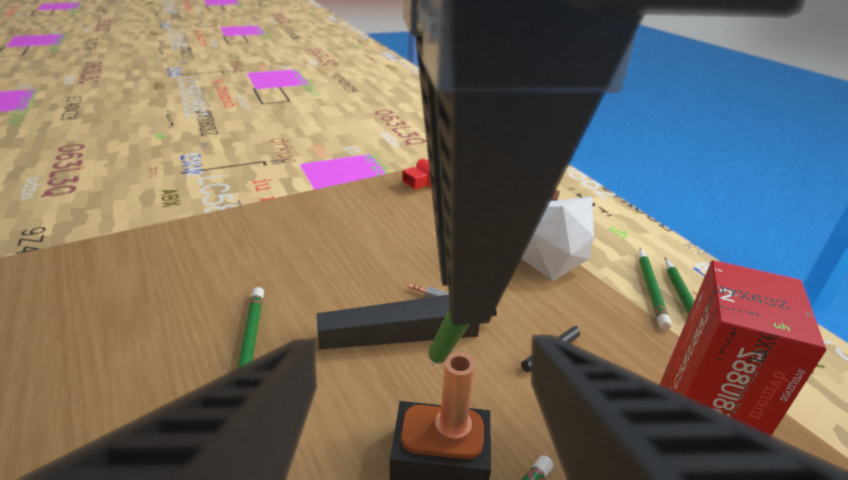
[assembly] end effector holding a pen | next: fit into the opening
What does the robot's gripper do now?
Swing the pen's back end 8° left and 30° away from the camera, pivoting on its lower end. Move the pen 11.3 mm right and 3.2 mm away from the camera. Then slide it straight in.
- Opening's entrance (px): (459, 363)
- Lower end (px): (432, 363)
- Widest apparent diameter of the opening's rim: 20 px
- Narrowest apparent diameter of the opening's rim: 15 px
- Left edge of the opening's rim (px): (450, 362)
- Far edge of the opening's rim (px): (460, 356)
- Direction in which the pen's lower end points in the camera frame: [-0.12, 0.44, 0.89]
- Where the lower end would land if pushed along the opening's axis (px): (432, 366)
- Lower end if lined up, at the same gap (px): (460, 360)
